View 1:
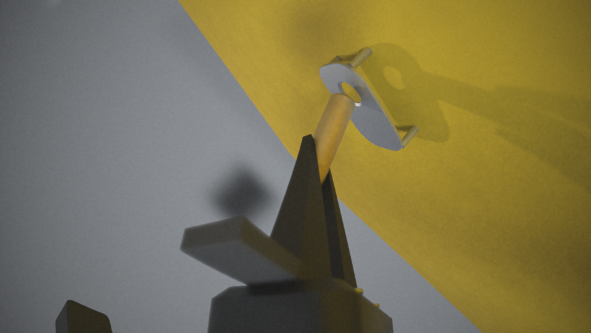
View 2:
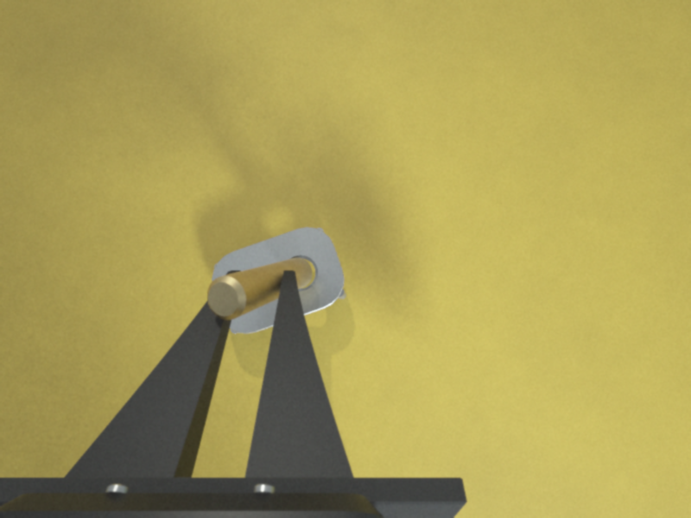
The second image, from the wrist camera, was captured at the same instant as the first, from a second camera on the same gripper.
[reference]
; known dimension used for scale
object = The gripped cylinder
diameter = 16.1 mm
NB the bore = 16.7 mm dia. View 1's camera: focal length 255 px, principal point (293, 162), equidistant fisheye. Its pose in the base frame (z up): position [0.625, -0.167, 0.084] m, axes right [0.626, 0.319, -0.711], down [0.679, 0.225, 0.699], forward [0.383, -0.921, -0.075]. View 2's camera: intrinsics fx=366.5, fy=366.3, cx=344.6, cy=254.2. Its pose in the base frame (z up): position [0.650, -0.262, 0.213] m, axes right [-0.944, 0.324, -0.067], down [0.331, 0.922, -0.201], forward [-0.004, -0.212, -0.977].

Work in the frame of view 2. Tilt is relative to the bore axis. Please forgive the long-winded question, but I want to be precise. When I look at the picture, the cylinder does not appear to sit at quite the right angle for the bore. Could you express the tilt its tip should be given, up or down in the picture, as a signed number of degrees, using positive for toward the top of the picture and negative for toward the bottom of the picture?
-17°

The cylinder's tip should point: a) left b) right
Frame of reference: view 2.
a

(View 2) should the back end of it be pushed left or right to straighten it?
right

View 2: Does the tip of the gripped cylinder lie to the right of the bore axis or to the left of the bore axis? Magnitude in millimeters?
0.8 mm right

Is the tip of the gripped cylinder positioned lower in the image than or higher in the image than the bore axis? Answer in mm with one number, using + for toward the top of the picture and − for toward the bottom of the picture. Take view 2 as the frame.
-0.4
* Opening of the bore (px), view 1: (349, 93)
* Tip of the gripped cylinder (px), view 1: (343, 98)
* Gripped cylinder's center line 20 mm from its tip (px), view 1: (331, 127)
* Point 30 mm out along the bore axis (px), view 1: (315, 126)
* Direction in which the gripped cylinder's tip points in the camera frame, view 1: [0.41, -0.90, 0.14]
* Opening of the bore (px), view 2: (299, 273)
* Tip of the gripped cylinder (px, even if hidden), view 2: (299, 272)
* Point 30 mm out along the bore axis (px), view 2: (287, 263)
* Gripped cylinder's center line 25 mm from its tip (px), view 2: (277, 279)
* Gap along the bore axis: 5.2 mm
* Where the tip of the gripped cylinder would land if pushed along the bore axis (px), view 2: (301, 273)
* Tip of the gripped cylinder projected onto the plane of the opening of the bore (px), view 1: (349, 93)

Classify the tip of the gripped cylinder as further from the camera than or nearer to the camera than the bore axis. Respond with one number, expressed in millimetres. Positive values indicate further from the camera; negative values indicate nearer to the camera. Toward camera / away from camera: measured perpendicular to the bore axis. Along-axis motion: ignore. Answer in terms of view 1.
-0.8
